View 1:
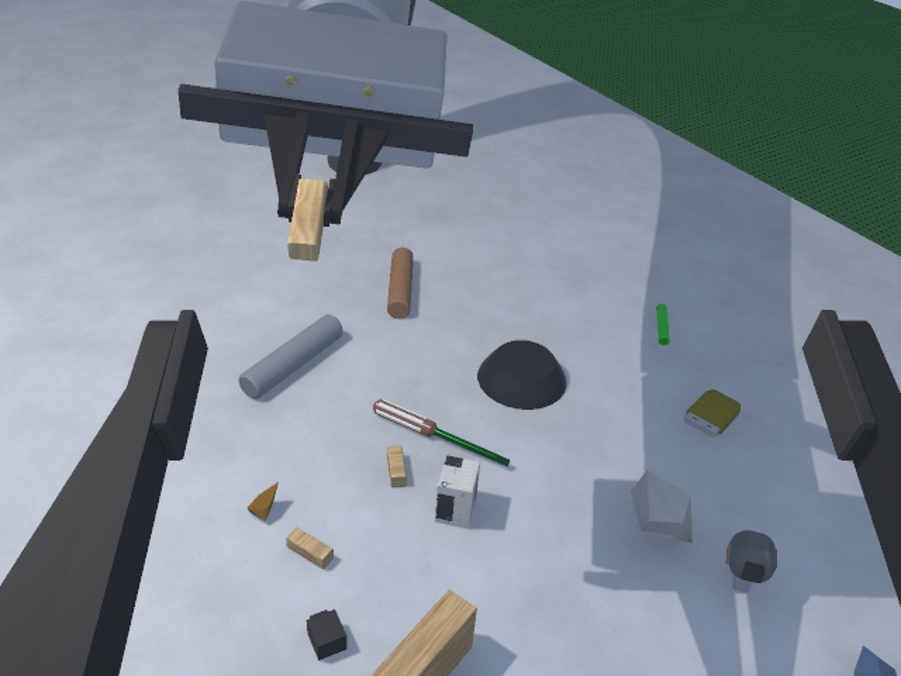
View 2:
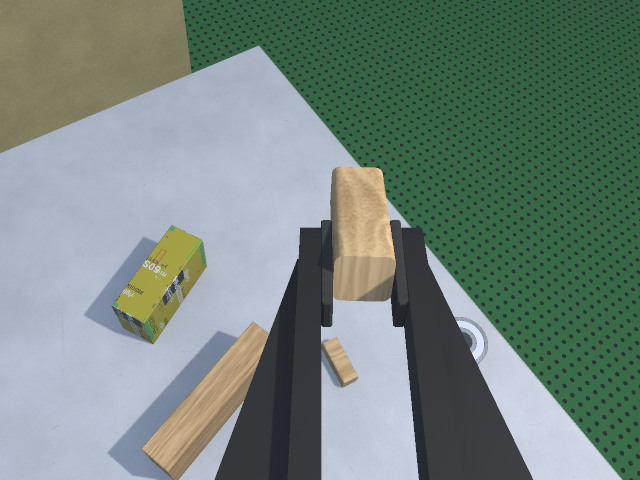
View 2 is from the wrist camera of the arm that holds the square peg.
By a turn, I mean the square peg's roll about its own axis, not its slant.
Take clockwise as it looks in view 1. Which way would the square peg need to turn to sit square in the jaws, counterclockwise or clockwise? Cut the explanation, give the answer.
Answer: clockwise
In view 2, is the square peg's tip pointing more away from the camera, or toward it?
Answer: away
